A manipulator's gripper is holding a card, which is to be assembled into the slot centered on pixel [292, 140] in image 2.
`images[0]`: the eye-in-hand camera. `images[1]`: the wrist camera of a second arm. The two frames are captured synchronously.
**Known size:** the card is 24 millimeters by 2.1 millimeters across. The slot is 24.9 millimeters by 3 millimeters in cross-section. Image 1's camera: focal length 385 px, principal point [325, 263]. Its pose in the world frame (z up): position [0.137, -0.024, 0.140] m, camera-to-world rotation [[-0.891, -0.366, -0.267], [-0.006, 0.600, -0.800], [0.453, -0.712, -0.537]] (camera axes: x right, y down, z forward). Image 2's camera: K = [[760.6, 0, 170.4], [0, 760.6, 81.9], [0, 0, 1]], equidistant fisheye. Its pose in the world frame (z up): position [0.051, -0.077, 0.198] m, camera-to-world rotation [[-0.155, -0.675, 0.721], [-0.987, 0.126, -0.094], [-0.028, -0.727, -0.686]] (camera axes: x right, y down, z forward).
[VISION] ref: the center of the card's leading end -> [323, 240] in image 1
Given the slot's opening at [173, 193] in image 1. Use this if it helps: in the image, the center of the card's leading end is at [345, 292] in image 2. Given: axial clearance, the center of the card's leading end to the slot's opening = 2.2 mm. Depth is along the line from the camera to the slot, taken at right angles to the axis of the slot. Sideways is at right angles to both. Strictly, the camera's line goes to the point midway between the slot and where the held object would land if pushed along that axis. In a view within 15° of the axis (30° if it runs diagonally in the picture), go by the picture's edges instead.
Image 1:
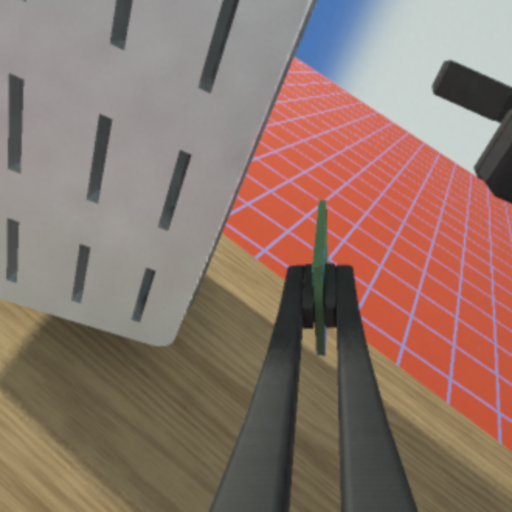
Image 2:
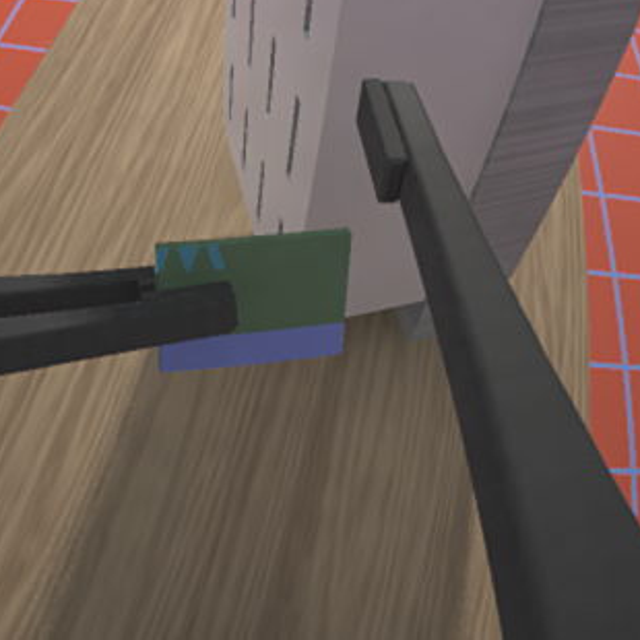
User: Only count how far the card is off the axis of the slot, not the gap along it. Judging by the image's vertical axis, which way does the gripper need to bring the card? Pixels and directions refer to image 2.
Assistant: Up

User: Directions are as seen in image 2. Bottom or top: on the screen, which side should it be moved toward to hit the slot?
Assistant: top

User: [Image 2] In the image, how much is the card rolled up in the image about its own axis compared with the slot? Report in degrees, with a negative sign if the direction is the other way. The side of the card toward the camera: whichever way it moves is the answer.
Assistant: +28

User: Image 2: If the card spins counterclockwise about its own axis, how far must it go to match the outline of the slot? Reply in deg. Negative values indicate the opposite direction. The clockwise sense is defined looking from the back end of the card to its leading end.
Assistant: -28

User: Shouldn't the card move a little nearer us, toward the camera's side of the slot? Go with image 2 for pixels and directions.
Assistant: No

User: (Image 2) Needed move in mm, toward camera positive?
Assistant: -28.7 mm

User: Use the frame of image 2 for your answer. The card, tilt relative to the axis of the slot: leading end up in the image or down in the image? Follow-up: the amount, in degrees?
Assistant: Down, 4°

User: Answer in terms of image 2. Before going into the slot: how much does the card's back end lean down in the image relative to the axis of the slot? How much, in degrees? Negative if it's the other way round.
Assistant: -4
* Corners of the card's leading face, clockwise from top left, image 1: [318, 199], [326, 199], [328, 276], [321, 276]
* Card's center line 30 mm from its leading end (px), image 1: [319, 308]
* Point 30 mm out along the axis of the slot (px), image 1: [125, 261]
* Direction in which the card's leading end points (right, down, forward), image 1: [0.03, -0.54, 0.84]
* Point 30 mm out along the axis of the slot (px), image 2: [150, 160]
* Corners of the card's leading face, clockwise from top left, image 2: [348, 227], [352, 232], [341, 353], [338, 347]
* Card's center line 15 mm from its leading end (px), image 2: [259, 302]
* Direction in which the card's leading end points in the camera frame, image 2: [0.99, -0.05, 0.10]
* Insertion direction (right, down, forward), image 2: [0.99, -0.13, 0.09]
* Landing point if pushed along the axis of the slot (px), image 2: [357, 290]
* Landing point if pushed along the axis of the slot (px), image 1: [323, 236]
